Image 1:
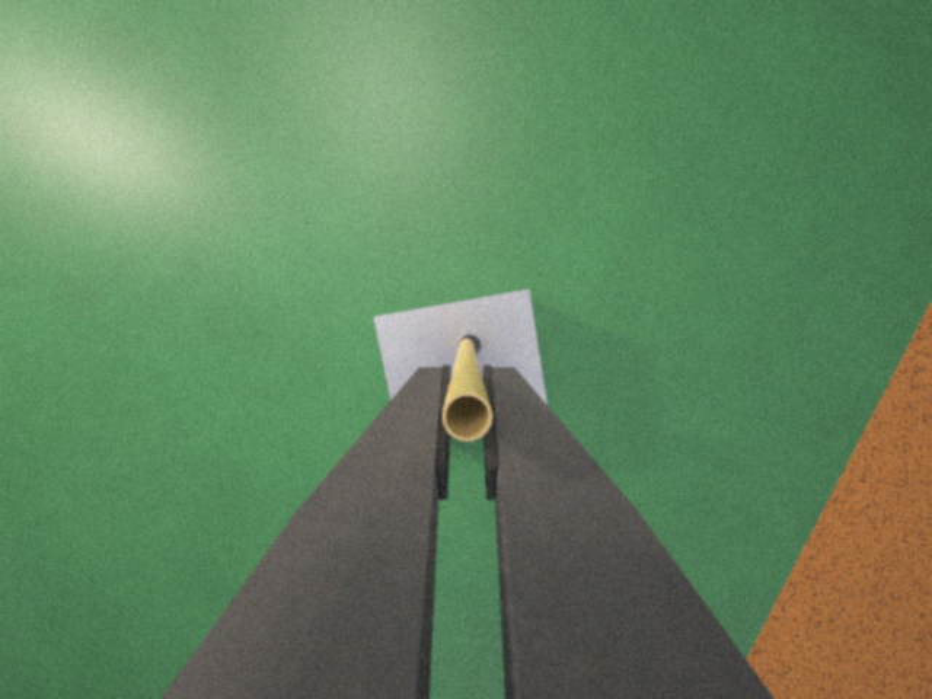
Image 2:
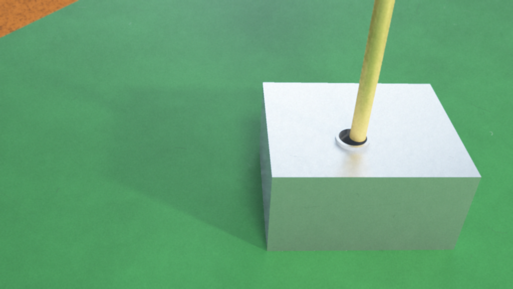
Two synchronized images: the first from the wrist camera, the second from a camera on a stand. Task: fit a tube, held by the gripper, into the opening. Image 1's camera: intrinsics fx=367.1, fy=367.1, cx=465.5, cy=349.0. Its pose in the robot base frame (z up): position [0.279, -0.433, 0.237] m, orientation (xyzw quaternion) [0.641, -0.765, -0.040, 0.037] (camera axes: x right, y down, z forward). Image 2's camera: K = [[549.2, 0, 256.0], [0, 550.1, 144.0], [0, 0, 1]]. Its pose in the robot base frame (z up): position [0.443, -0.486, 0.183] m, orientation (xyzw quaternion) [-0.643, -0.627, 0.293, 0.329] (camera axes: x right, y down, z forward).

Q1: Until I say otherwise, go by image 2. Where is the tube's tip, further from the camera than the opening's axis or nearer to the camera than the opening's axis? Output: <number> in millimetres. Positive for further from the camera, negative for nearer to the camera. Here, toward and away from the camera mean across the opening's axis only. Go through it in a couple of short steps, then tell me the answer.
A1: Tip at (357, 136), opening at (352, 137)
Gap along the axis ≈ 0.6 mm
Pushed straight in, it lands at (357, 137)
Its miss has a component of 0.1 px nearer to the camera
Scale that way ≈ 1.39 px/mm
Offset = 0.1 / 1.39 = 0.1 mm
Answer: -0.1
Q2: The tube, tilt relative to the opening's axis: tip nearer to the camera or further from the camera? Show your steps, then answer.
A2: Tip at (357, 136)
50 mm back along its center line: (378, 29)
If it were straight, that would be at (378, 27)
The difference has a component of 1.6 px nearer to the camera
At about 1.18 px/mm, that's 1.6 / 1.18 = 1.4 mm
Its tail end leans asin(1.4 / 50) = 2° that way, so its tip points further from the camera
Answer: further
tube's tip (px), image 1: (466, 345)
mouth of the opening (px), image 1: (469, 345)
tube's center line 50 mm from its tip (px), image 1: (466, 354)
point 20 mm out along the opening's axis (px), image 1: (470, 349)
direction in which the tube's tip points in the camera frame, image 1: [0.00, -0.08, 1.00]
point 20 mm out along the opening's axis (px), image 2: (360, 97)
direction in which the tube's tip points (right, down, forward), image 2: [-0.04, 0.77, 0.63]
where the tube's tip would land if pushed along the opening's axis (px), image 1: (466, 345)
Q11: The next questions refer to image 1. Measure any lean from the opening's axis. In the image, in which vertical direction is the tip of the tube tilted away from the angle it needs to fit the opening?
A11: Down
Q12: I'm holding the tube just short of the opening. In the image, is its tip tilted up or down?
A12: Down
